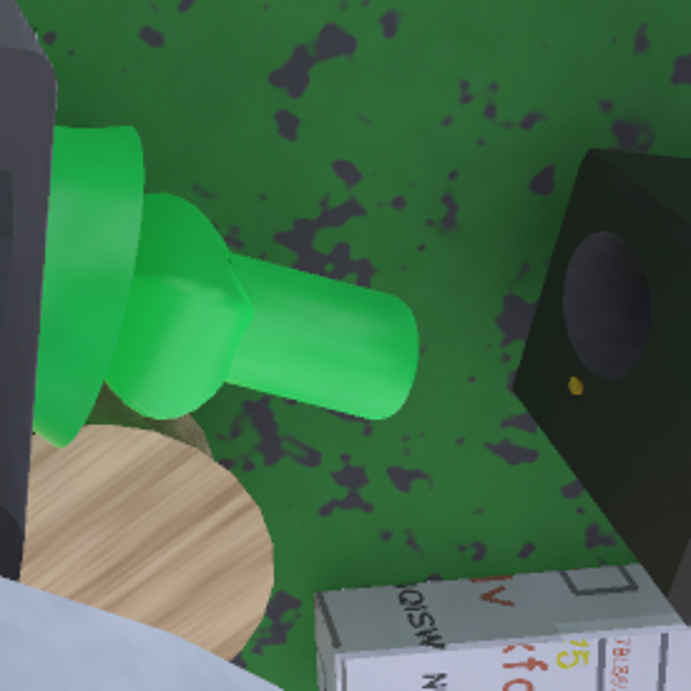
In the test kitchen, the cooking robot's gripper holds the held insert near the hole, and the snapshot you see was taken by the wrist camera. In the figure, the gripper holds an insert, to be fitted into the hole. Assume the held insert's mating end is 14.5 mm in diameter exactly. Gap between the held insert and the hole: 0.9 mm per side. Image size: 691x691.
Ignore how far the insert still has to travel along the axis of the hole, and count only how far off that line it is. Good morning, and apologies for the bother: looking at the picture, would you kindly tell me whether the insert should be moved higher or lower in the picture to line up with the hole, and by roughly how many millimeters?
Higher, by 8.6 mm
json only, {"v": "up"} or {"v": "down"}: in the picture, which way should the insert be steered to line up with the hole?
{"v": "up"}
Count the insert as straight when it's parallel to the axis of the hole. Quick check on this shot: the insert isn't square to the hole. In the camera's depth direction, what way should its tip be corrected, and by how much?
Toward the camera, 4°
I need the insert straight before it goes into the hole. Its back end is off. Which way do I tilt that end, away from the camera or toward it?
Away from the camera.
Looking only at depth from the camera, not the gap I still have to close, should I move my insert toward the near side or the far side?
Toward the near side.
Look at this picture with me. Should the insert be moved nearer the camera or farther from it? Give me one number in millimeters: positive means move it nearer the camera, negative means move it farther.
+7.4 mm
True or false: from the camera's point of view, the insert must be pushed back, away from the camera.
False
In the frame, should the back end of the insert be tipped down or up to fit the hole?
down
